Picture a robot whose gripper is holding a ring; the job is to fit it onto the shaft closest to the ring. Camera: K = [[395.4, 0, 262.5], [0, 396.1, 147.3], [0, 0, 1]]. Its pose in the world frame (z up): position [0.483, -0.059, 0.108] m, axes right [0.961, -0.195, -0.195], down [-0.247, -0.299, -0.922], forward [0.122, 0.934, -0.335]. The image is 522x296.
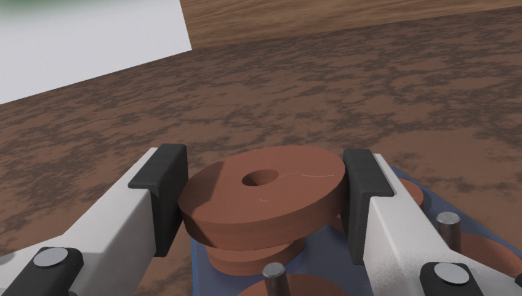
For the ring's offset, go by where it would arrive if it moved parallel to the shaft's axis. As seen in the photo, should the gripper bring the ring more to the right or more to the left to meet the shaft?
It should bring it more to the left.

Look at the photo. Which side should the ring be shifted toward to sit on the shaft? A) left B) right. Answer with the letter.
A

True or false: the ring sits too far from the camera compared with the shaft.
False

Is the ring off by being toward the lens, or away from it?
Toward the lens, 2.2 mm.

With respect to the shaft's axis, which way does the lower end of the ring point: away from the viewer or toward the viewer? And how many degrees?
0°

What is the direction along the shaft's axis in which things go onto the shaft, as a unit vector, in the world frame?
[0.00, 0.00, -1.00]

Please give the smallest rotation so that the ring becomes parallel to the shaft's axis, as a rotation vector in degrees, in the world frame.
[0, 0, 0]

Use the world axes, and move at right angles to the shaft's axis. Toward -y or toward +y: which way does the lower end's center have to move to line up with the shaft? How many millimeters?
+y, 2.4 mm
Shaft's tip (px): (273, 268)
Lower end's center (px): (265, 201)
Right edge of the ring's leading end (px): (344, 183)
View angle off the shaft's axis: 54°
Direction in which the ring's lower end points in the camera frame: [0.19, 0.92, 0.34]
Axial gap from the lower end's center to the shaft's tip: 23.2 mm
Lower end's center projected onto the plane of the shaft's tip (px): (280, 271)
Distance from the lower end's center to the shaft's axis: 2.9 mm
